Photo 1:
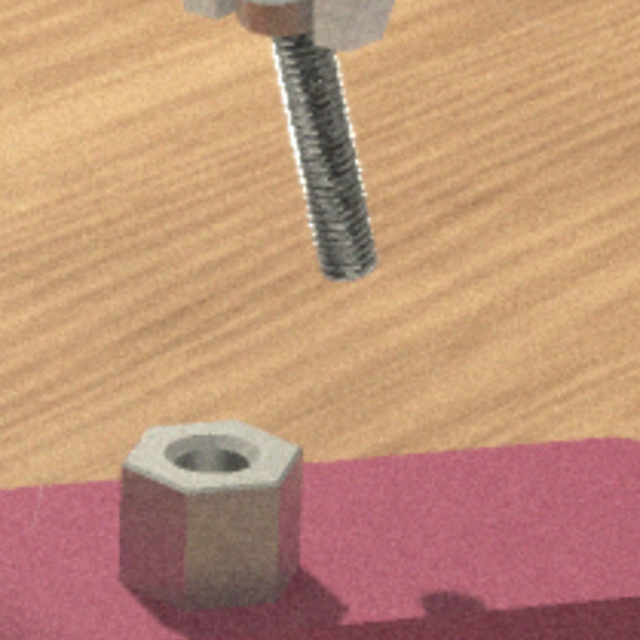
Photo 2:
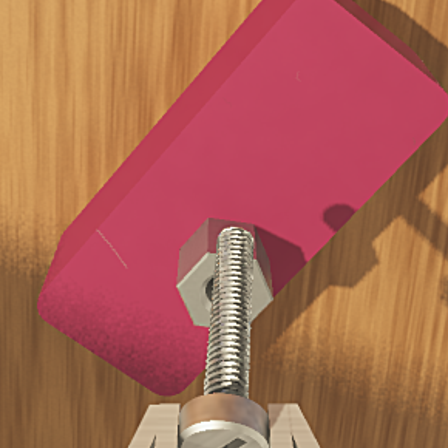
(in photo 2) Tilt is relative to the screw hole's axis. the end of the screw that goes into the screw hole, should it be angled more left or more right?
left
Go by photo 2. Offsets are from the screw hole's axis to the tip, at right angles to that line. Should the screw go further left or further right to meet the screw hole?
left
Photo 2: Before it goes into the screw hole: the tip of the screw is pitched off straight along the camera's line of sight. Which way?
Toward the lens
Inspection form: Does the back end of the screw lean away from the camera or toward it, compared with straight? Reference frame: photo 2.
The back end leans 16° away from the camera.
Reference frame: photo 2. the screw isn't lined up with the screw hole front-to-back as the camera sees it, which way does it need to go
back, away from the camera
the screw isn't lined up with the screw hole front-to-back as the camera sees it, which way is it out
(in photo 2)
forward, toward the camera
